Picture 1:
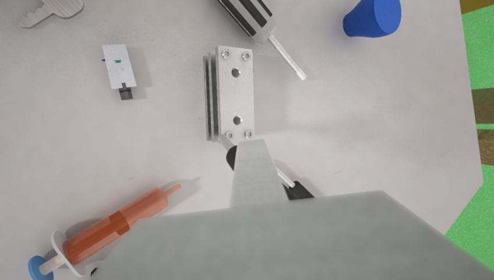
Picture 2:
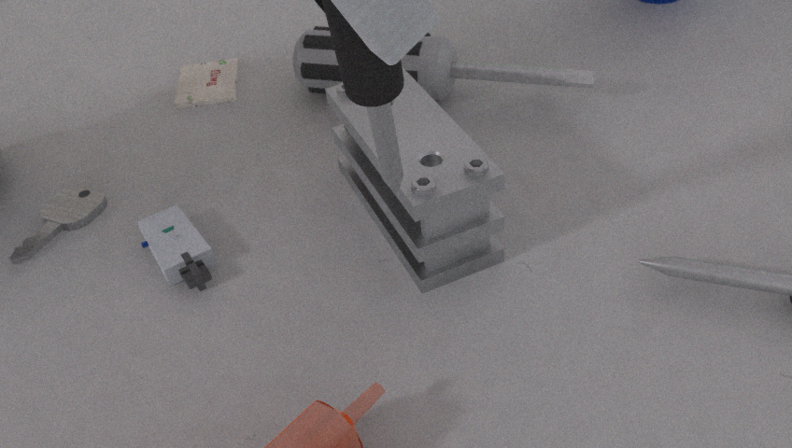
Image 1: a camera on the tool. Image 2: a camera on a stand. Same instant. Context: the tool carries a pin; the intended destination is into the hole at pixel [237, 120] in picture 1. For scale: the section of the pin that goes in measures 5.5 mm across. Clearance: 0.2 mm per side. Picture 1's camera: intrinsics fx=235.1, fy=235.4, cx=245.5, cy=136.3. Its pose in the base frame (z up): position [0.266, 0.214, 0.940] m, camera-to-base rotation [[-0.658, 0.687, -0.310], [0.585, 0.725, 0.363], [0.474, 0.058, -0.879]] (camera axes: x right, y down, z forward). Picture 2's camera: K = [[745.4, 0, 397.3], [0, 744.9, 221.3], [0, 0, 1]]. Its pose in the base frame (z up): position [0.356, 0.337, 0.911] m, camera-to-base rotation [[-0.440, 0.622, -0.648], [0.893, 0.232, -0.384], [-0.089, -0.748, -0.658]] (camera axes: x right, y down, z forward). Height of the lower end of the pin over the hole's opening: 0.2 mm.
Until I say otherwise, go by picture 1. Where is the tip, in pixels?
[219, 134]

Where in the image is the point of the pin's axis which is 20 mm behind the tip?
[227, 143]

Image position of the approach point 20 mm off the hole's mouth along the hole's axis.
[251, 120]

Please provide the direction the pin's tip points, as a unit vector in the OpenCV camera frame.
[-0.34, -0.29, 0.89]

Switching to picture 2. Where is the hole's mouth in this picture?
[431, 158]

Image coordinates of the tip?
[396, 193]

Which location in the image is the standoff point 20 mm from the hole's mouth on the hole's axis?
[426, 95]

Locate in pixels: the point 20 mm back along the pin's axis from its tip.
[386, 145]

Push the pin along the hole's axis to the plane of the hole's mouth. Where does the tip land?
[396, 194]

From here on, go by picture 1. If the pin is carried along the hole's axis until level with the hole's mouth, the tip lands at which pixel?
[219, 134]

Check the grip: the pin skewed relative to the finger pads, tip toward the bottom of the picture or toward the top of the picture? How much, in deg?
9° up

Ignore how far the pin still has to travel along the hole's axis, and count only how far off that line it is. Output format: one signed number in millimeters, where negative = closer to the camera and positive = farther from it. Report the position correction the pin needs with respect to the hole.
14

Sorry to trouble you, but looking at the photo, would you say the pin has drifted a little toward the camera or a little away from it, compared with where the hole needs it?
toward

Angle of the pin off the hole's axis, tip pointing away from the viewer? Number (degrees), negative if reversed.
7

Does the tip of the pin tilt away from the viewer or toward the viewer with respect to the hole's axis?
Away

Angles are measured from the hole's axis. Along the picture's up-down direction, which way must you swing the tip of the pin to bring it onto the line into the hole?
Downward

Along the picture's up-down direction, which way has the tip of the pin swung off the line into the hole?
Upward
